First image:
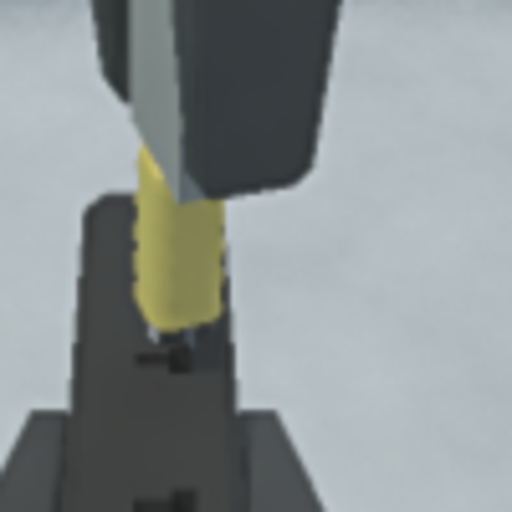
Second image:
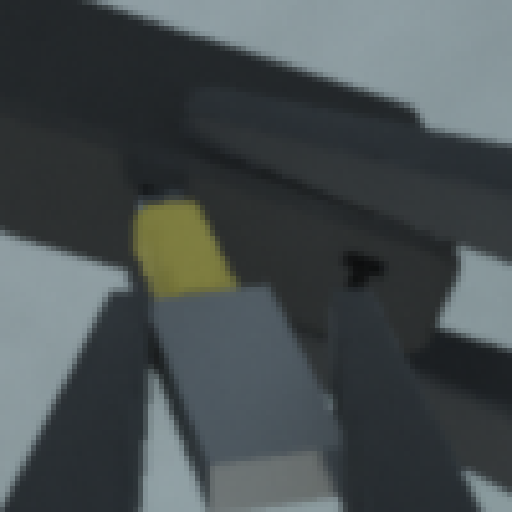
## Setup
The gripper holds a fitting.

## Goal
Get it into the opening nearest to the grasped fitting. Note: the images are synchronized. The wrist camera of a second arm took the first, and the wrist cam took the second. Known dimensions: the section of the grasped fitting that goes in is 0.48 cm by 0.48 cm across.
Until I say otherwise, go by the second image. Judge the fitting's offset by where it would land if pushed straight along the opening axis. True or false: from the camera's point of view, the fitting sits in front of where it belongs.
True
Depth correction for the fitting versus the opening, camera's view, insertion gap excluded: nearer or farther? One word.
farther
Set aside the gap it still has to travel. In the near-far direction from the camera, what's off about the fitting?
It's too near the camera.
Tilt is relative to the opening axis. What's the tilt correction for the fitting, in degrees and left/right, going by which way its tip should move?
14.0° right
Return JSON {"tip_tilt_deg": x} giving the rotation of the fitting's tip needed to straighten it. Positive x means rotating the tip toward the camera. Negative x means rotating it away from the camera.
{"tip_tilt_deg": -2.8}
